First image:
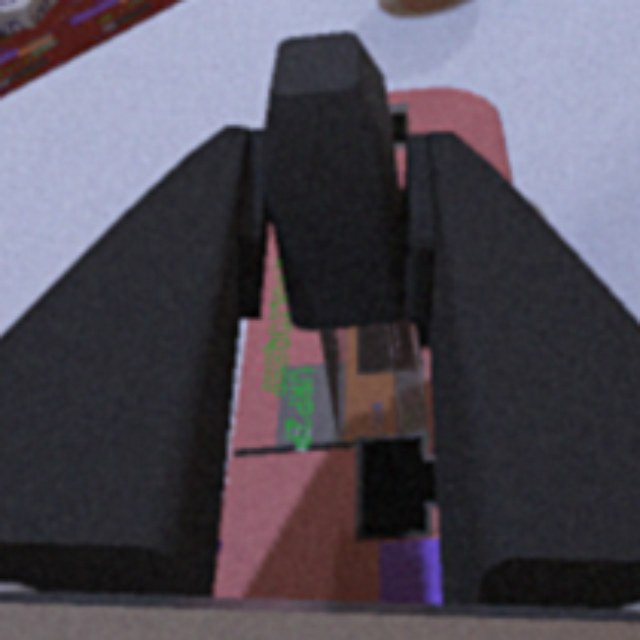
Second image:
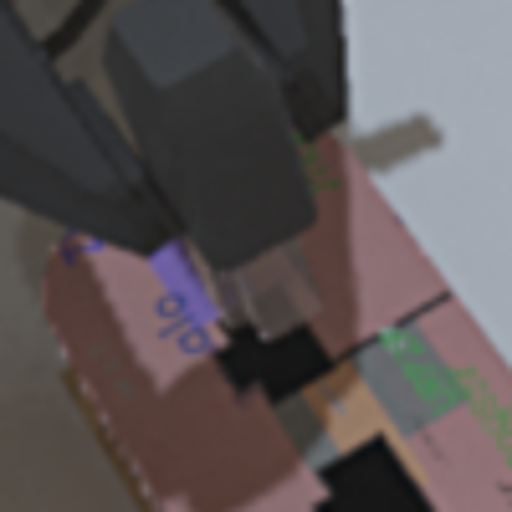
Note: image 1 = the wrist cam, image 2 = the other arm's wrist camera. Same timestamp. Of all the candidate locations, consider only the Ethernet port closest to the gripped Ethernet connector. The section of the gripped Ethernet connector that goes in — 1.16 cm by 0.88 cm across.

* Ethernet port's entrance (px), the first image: (392, 484)
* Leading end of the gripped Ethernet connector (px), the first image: (369, 391)
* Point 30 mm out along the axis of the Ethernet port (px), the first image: (362, 253)
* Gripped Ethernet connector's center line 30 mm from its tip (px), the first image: (330, 150)
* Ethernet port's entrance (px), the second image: (276, 344)
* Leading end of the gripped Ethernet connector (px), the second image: (268, 287)
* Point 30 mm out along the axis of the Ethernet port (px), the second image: (205, 175)
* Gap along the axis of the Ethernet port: 11.4 mm
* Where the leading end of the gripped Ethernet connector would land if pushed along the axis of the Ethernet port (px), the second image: (292, 347)
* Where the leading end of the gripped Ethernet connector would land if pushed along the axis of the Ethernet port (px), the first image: (381, 474)
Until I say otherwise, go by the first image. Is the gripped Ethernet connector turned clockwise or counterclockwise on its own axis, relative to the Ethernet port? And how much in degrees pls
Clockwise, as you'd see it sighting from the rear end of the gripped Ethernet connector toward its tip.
0 degrees
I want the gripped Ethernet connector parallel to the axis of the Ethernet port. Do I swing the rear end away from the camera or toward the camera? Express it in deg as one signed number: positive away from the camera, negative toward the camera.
0
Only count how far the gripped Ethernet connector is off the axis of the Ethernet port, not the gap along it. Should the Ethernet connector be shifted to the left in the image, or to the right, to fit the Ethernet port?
It should be shifted to the right.
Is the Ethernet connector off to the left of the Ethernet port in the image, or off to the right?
It's off to the left.
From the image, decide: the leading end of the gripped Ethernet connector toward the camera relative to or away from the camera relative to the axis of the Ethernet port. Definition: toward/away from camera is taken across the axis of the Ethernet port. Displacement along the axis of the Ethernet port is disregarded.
Away
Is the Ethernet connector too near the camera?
No
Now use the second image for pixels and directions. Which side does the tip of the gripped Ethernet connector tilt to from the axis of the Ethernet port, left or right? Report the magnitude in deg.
Left, 1 degree
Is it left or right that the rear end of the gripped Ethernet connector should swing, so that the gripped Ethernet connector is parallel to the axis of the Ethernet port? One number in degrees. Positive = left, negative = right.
+1
